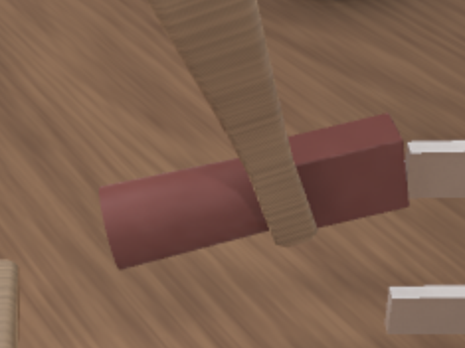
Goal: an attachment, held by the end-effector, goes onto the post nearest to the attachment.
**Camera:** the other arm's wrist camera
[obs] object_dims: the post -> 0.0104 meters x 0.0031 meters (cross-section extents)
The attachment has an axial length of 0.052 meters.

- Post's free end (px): (406, 170)
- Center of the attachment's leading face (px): (399, 160)
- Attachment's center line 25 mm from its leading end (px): (258, 193)
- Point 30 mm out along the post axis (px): (235, 174)
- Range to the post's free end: 18.1 cm
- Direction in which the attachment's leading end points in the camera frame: [0.97, -0.24, -0.07]
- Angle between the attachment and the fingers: 83°
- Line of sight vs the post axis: 79°
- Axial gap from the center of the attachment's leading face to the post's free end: 2 mm
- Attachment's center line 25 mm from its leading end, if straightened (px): (254, 163)
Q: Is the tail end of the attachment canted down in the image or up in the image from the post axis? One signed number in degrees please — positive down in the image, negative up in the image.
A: 12
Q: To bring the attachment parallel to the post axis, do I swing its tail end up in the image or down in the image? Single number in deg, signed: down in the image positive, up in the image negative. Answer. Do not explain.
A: -12
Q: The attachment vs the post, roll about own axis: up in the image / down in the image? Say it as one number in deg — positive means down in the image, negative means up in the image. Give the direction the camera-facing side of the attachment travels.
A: 0
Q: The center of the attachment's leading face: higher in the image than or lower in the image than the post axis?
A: Higher
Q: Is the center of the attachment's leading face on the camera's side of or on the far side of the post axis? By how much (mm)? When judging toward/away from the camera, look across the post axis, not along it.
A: 4 mm to the camera's side
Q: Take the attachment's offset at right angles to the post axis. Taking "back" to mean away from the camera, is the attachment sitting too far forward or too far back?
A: too far forward
